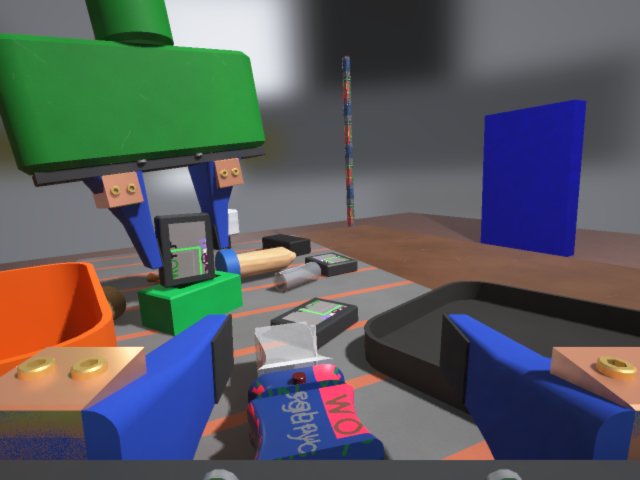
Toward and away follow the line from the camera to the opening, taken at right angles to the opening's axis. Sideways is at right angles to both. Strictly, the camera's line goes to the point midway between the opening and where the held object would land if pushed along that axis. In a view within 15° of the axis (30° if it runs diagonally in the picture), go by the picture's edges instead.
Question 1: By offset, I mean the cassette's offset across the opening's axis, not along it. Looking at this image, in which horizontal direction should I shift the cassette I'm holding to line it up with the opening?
To the right.
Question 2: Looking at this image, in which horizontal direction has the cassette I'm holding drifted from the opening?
To the left.
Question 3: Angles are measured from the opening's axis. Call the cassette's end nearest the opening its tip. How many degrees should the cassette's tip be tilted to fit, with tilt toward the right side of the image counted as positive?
2°
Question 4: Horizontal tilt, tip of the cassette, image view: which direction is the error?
Left
